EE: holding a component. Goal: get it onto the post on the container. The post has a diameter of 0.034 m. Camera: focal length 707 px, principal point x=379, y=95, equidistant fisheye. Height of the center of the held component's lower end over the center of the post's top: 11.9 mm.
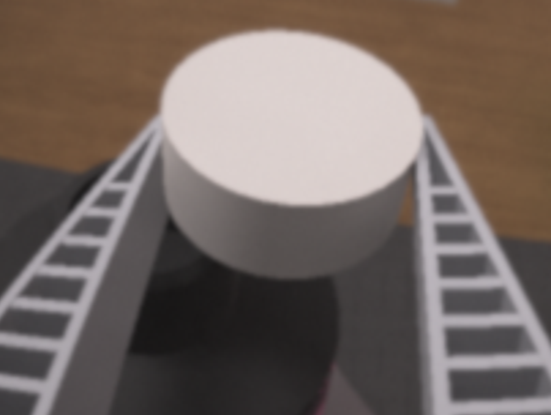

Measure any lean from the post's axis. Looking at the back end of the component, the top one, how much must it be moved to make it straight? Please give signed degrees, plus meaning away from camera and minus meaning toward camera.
+5°

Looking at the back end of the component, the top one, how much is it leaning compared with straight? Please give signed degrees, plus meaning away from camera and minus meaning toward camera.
-5°
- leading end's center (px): x=283, y=182
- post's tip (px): x=144, y=214
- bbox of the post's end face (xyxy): [54, 154, 236, 285]
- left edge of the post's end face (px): x=55, y=209
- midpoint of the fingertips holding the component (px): x=292, y=144
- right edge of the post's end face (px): x=236, y=217
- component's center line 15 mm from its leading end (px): x=292, y=112
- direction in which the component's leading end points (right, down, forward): [-0.18, 0.77, 0.61]
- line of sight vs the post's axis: 46°
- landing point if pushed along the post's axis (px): x=278, y=233
